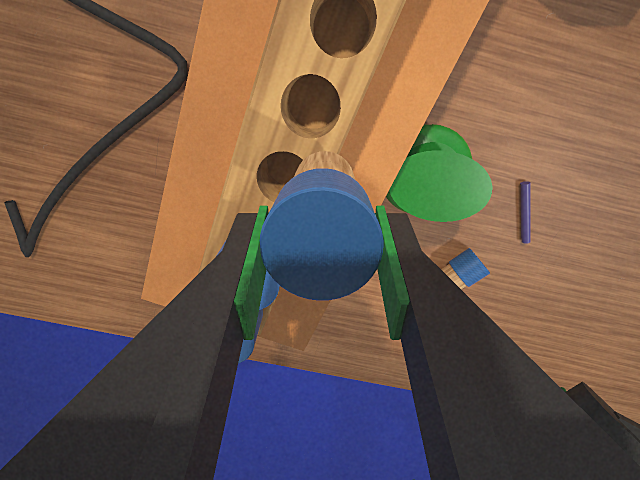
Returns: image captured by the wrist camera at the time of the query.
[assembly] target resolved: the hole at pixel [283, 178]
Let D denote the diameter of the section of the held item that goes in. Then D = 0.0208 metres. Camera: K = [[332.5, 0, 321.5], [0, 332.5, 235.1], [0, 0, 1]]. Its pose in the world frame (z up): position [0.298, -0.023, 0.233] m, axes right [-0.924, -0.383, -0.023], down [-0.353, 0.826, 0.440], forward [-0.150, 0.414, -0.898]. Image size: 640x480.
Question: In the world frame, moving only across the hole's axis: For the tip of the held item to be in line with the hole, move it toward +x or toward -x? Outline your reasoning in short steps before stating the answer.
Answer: Move to the right ≈ -14.6 mm, along [-0.99, -0.13, 0.00]
Move further from the camera ≈ 6.5 mm, along [-0.13, 0.99, 0.00]
x: -14.6 × -0.99 + 6.5 × -0.13 = 13.6 mm
Answer: +x
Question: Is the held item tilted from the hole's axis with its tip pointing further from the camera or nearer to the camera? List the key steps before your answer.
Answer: If it were straight, the held item would be seen about 17° from end-on
It's seen about 13° from end-on
Its rear end leans 17 - 13 = 4° nearer to the camera, so its tip points further from the camera
Answer: Further
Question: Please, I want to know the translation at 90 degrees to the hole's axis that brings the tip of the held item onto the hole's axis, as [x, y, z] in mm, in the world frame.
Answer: [13.7, 8.3, 0.0]
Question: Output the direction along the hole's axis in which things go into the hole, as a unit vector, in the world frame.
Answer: [0.00, 0.00, -1.00]
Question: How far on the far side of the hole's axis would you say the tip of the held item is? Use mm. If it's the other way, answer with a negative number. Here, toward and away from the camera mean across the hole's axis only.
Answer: -6.5
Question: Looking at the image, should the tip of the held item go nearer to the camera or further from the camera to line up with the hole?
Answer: Further
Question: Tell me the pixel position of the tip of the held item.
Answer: [324, 181]
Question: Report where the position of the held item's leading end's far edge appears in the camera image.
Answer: [317, 208]
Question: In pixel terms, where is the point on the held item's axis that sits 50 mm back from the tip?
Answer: [321, 234]
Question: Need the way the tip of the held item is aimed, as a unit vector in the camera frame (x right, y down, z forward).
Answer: [0.02, -0.38, 0.93]
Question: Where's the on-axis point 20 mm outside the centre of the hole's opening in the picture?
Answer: [276, 196]
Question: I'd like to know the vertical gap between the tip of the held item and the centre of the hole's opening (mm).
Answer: 10.9 mm
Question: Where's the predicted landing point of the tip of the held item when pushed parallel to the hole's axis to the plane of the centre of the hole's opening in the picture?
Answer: [325, 172]
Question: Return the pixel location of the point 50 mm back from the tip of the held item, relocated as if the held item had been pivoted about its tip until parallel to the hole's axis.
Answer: [320, 249]
